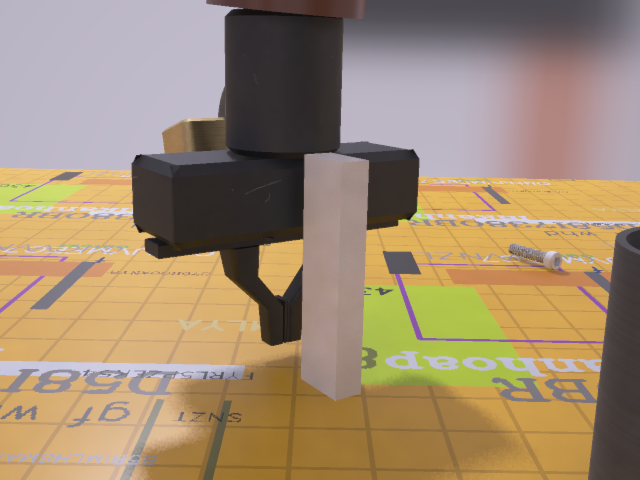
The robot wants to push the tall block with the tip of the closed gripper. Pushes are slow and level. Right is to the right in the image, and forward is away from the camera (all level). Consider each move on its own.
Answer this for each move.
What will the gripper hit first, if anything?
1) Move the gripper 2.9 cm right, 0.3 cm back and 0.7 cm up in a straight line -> The tall block
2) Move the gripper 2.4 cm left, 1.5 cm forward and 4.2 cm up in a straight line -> Nothing
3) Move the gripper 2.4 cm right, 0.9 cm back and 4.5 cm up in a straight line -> The tall block
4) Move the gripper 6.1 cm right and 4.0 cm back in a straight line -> The tall block
